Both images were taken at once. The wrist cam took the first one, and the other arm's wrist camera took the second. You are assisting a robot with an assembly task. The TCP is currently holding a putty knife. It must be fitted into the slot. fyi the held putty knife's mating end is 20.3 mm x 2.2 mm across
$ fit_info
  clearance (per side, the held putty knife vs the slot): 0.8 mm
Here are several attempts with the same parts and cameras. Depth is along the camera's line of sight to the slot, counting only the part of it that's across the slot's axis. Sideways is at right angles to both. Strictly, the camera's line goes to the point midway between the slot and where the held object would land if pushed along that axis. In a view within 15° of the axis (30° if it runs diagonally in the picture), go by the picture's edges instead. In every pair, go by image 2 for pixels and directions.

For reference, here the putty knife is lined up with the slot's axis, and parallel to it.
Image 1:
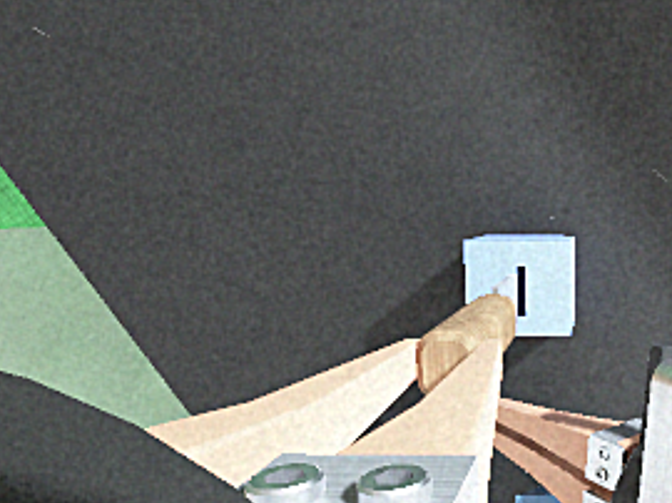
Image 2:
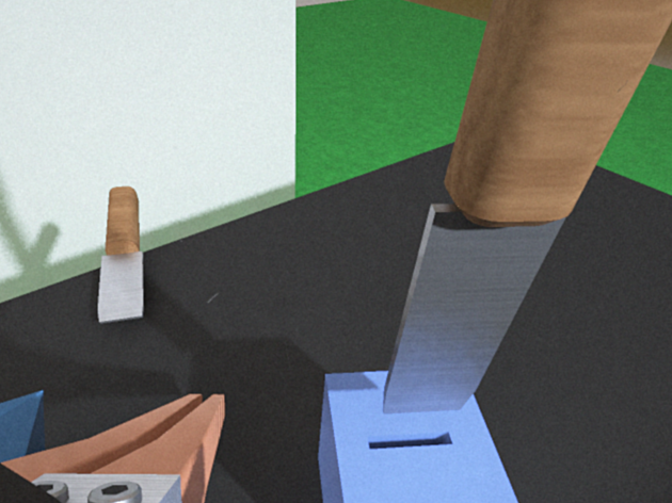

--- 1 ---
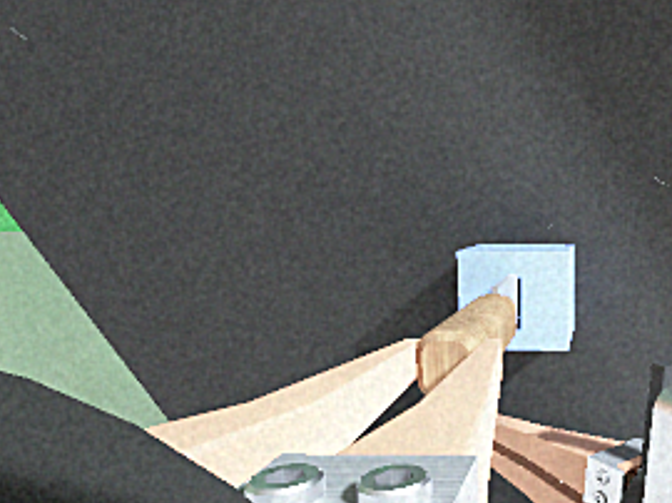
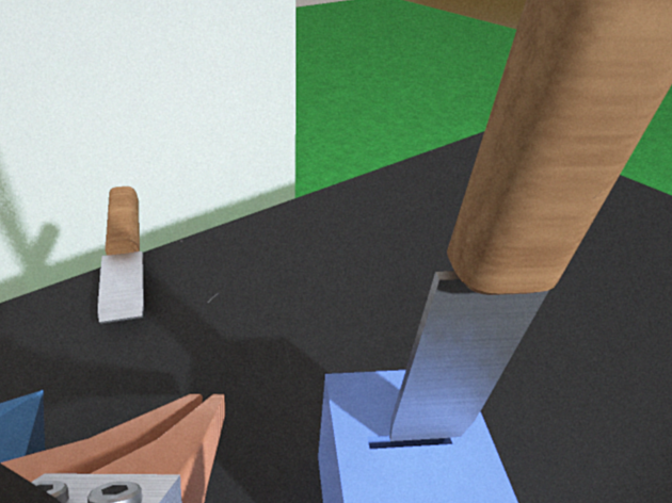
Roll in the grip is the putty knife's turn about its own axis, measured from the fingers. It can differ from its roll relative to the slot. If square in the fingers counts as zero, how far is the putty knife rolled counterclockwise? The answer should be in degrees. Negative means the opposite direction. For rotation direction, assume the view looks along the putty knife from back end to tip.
0

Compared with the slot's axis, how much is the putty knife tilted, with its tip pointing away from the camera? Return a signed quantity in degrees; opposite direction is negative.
0
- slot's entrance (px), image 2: (409, 440)
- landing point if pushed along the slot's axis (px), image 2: (423, 440)

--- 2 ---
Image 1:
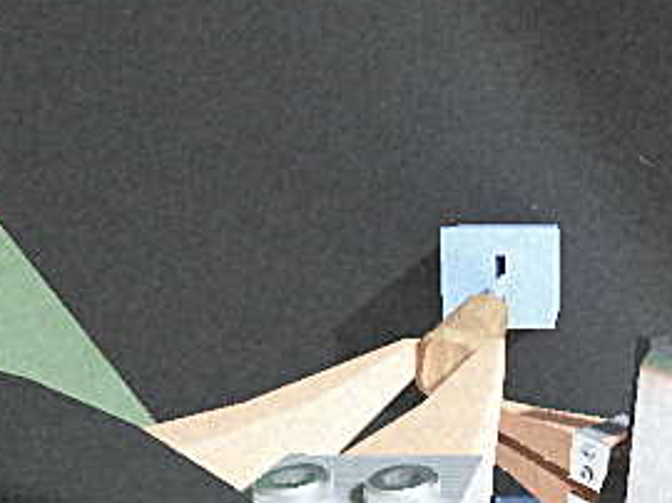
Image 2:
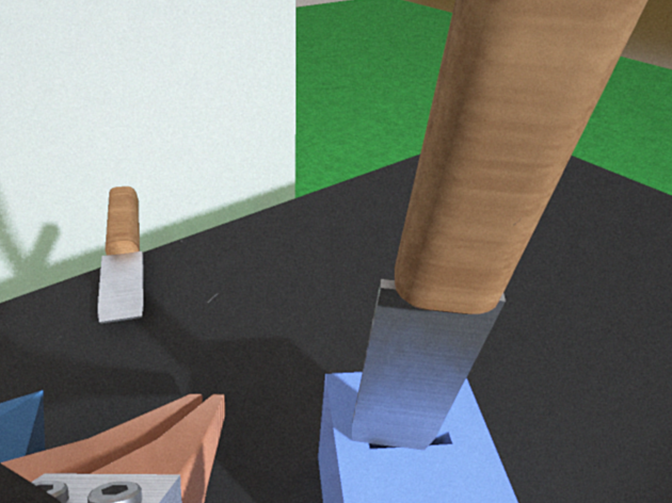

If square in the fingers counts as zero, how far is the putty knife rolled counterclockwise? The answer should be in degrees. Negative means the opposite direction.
-12

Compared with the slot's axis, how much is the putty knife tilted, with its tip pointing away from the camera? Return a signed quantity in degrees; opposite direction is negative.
1
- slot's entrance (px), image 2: (409, 440)
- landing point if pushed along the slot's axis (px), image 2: (388, 444)

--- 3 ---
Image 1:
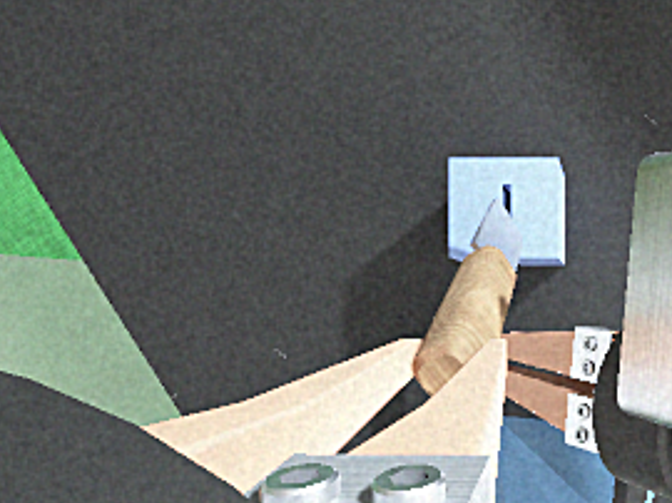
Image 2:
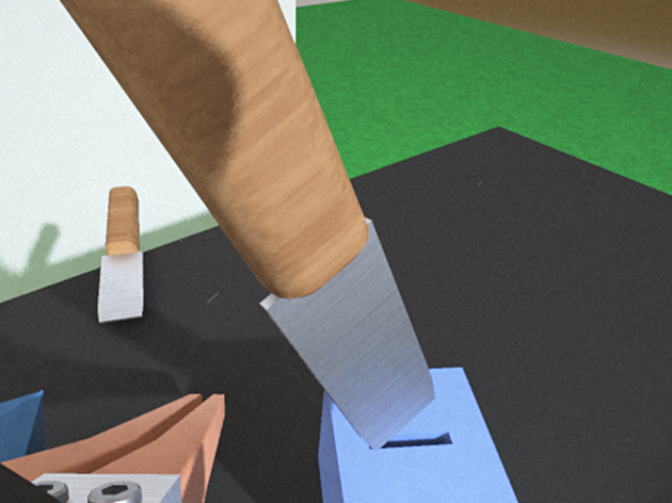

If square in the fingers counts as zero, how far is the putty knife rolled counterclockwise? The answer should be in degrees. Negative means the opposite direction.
28

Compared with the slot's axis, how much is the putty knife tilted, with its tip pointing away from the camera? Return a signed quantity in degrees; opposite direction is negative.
14
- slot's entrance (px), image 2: (409, 440)
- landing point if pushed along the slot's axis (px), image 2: (394, 451)

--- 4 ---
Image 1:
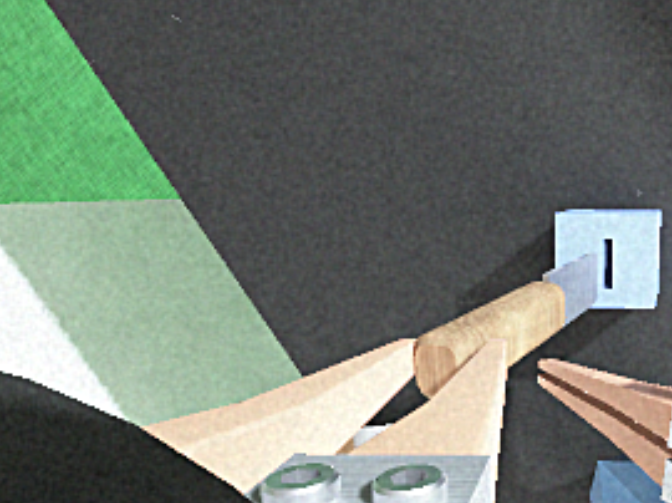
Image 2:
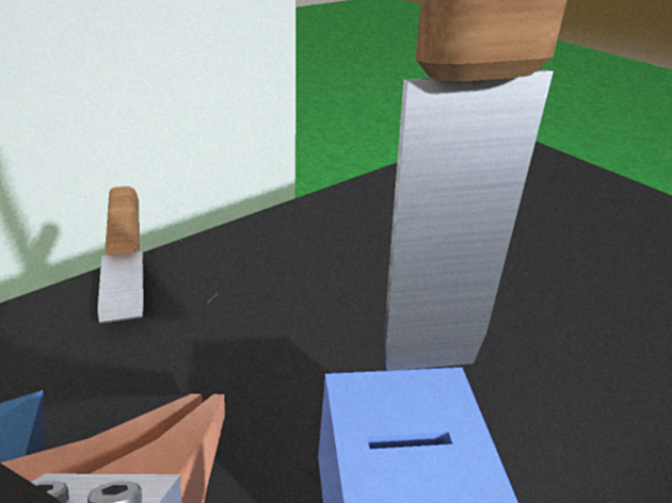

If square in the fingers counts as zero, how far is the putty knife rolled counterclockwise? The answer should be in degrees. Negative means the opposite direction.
1

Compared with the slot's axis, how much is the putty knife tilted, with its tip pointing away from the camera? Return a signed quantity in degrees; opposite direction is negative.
-8
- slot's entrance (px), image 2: (409, 440)
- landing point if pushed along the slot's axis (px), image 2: (404, 435)
